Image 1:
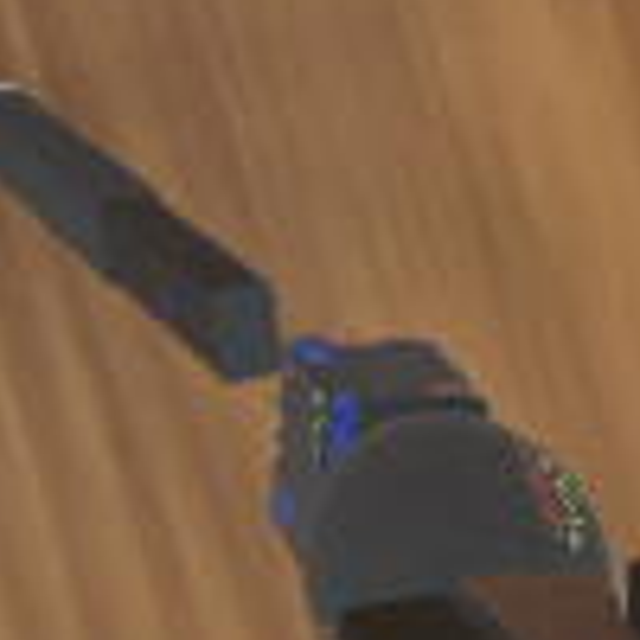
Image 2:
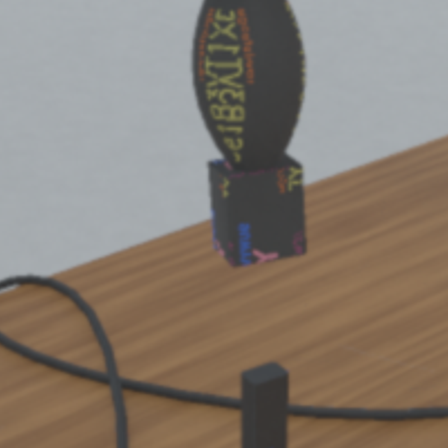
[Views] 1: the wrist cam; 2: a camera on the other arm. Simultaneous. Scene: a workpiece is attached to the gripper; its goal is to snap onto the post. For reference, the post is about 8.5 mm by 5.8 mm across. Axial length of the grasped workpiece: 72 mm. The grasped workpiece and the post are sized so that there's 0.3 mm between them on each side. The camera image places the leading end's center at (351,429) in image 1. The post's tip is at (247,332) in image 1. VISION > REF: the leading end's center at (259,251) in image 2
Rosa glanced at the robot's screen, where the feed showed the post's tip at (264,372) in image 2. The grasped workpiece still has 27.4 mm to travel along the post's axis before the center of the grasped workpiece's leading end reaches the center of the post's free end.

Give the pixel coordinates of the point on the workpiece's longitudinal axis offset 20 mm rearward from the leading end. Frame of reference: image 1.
(407,508)
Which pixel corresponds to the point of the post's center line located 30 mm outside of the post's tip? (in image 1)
(349,418)
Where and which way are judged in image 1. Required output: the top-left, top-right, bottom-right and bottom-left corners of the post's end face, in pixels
(207,293), (270,277), (286,371), (223,387)
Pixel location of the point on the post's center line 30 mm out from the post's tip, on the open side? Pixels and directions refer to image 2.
(265,235)
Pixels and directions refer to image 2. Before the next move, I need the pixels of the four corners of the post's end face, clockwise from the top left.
(238,372), (274,360), (290,372), (254,385)
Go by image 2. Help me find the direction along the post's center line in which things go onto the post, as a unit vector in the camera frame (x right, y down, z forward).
[0.01, 0.89, 0.45]
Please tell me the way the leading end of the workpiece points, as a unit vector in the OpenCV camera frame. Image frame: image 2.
[0.07, 0.93, 0.37]
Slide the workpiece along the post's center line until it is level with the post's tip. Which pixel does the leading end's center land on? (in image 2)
(259,376)
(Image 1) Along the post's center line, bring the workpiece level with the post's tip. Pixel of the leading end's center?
(258,350)
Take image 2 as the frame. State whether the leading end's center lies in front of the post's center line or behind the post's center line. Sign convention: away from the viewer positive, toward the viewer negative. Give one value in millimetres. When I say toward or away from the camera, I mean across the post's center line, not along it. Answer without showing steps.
-1.6
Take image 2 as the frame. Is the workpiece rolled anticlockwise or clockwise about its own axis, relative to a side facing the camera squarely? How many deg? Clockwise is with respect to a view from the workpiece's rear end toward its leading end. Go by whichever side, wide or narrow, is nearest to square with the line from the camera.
18° anticlockwise
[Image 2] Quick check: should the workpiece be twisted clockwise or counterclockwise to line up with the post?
counterclockwise
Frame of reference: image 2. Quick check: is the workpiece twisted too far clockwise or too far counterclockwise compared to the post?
clockwise
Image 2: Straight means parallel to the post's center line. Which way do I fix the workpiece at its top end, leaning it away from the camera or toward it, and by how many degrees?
Toward the camera, 5°
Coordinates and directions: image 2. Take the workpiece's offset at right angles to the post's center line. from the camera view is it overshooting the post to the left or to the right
to the left
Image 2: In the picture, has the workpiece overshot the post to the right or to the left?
It has overshot to the left.
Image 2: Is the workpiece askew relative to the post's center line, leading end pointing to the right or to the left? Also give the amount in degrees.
4° right
